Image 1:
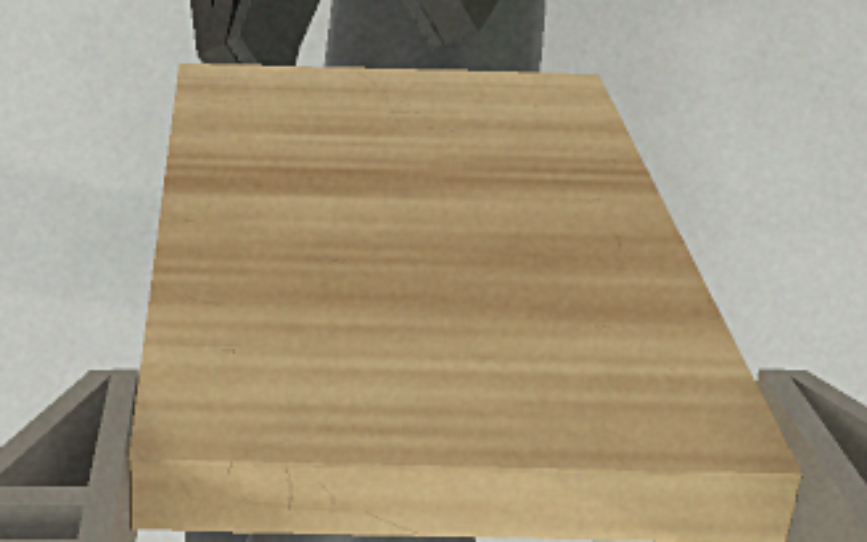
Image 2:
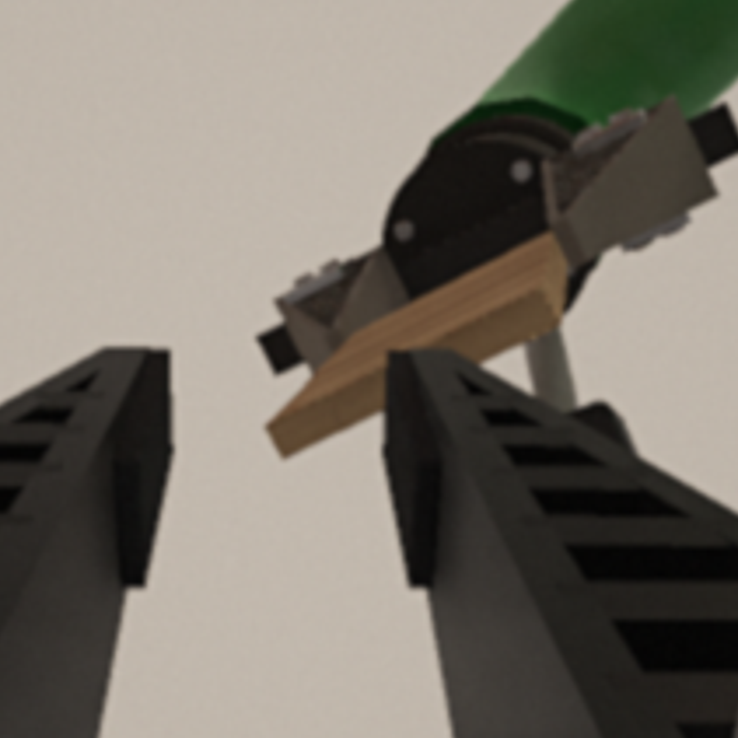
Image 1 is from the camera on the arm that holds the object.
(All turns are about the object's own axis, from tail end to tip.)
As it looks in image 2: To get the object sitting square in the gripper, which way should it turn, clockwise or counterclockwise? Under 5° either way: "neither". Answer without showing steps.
neither

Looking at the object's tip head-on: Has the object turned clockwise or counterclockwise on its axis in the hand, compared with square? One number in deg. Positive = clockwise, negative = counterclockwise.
-2

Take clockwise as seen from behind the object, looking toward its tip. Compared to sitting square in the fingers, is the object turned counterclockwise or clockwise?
Clockwise
